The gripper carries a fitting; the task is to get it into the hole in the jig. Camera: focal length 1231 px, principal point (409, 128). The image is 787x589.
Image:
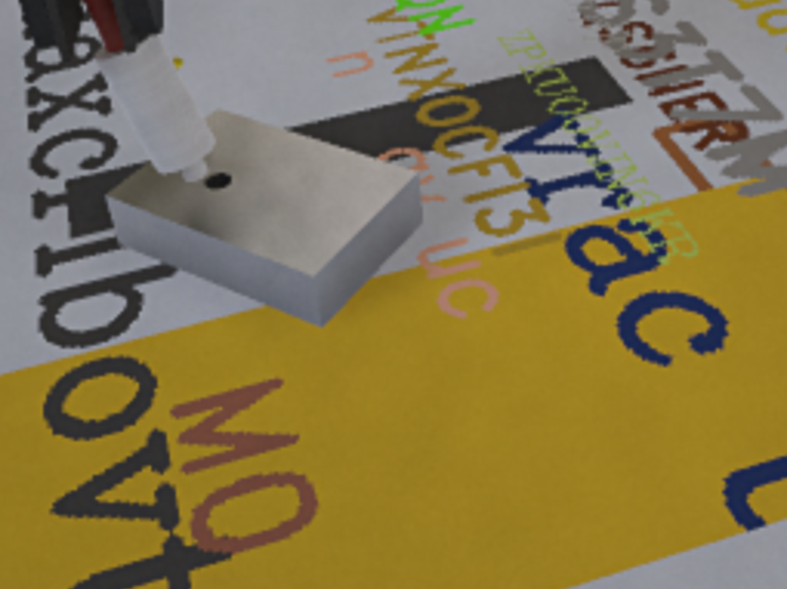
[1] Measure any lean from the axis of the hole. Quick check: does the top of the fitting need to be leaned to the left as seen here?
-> No.
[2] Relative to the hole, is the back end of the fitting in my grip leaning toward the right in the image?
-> No
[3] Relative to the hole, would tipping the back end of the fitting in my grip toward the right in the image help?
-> Yes
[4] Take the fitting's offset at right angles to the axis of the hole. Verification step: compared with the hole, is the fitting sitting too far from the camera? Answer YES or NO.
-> NO
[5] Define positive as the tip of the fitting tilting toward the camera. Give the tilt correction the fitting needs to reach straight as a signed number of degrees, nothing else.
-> -13
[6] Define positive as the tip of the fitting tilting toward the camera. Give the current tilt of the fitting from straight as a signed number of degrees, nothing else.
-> 13
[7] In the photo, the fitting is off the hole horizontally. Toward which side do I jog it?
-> The right side
